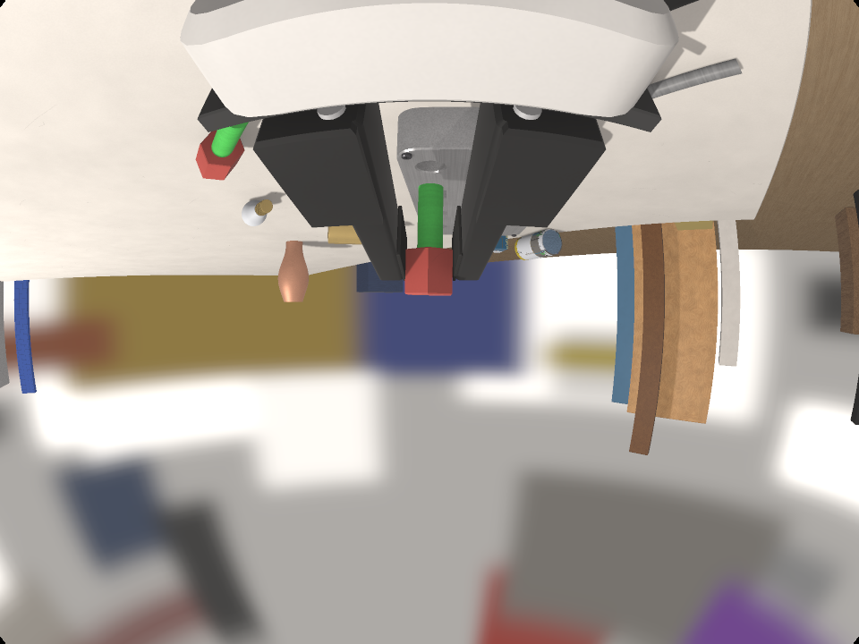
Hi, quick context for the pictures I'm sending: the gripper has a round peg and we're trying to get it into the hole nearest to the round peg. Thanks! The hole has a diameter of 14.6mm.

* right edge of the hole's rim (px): (445, 167)
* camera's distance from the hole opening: 17.2 cm

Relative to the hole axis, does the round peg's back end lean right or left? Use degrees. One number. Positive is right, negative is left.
-1

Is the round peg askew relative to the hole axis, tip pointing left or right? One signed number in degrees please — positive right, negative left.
1
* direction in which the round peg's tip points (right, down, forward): [0.01, -1.00, -0.05]
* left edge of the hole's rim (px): (416, 167)
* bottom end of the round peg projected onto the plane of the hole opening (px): (430, 167)
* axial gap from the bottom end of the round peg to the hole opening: 10.9 mm
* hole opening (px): (430, 167)
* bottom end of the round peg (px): (430, 187)
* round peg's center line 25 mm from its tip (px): (430, 235)
